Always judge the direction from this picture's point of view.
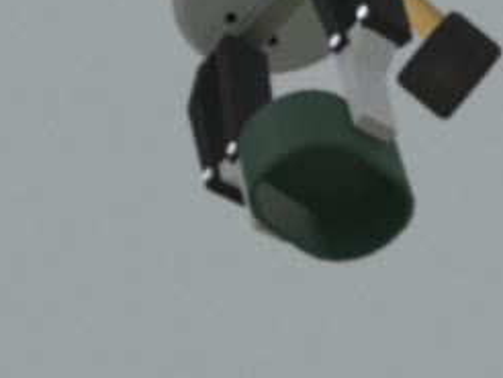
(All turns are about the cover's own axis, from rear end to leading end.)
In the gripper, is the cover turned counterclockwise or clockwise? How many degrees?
7° clockwise
